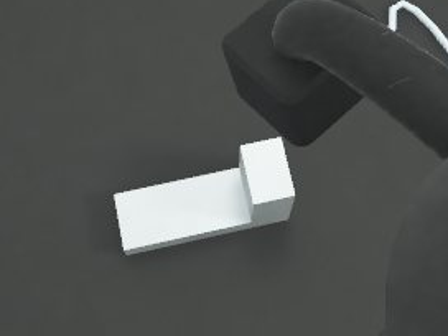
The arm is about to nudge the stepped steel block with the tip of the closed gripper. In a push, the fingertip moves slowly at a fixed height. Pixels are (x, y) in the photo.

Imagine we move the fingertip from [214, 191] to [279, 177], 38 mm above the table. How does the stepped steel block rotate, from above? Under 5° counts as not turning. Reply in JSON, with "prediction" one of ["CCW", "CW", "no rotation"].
{"prediction": "no rotation"}
